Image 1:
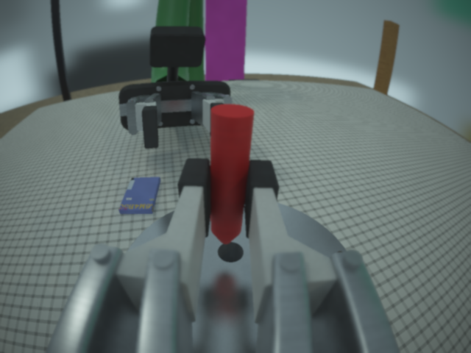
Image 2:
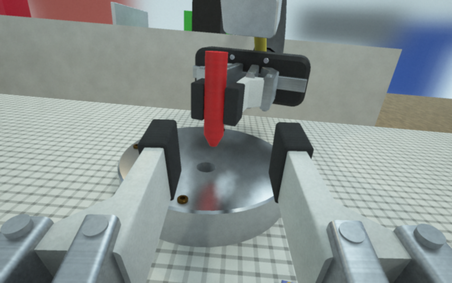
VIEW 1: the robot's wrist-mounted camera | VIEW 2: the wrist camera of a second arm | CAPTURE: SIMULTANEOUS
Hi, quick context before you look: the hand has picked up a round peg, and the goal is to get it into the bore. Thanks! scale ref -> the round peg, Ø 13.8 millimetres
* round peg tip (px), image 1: (225, 239)
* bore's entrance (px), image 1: (230, 251)
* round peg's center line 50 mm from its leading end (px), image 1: (230, 143)
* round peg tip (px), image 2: (213, 145)
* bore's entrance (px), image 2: (206, 167)
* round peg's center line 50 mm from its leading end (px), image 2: (215, 72)
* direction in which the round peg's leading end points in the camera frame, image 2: [-0.05, 0.92, 0.40]
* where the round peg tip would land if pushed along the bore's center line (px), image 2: (212, 164)
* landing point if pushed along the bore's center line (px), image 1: (225, 259)
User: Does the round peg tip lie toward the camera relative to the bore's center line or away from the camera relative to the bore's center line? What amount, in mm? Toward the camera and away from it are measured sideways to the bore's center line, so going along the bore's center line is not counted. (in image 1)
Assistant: toward, 5 mm
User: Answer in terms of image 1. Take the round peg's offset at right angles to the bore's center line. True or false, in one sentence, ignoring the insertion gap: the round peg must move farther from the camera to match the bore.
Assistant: True, it must move farther from the camera.
